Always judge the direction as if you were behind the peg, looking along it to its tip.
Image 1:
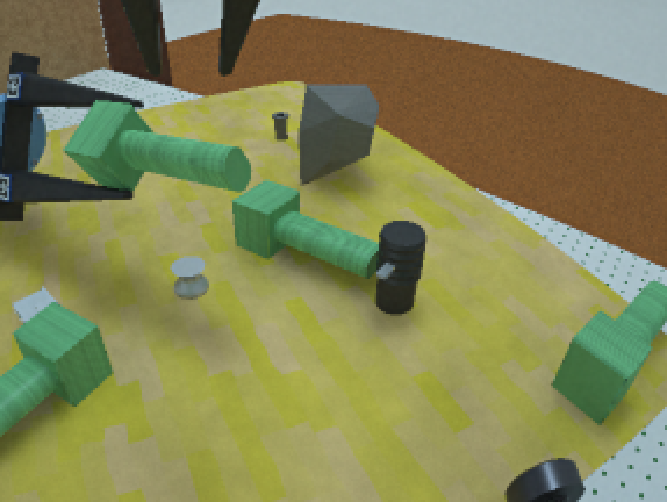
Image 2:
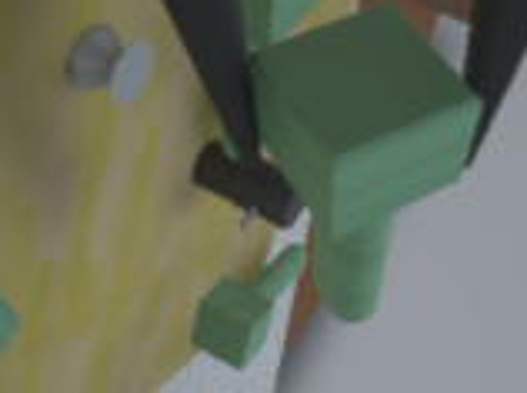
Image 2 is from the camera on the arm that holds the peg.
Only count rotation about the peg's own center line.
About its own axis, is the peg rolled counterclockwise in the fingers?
Yes
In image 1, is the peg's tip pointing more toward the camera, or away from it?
Toward
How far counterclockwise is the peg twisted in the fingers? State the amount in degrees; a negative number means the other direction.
+31
